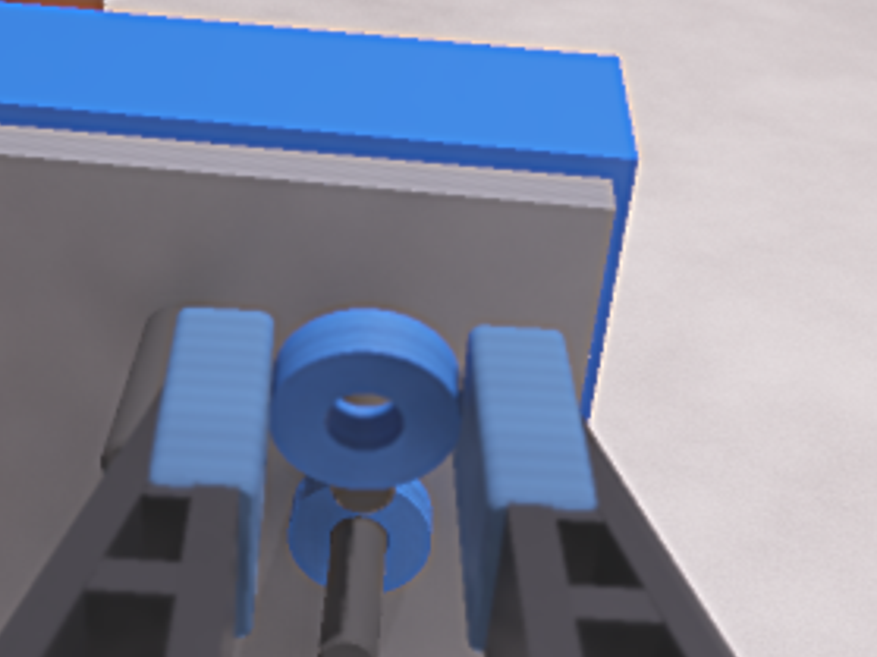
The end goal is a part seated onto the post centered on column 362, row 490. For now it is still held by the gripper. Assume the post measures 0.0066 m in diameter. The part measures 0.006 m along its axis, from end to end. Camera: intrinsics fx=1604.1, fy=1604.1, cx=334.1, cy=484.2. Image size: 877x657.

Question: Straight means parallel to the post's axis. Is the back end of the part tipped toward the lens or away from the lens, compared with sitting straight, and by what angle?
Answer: Away from the lens, 10°

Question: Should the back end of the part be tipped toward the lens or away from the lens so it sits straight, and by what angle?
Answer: Toward the lens, 10°

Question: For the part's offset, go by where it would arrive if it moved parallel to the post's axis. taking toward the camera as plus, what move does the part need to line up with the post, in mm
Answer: -16.6 mm

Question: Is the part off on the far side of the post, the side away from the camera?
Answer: No
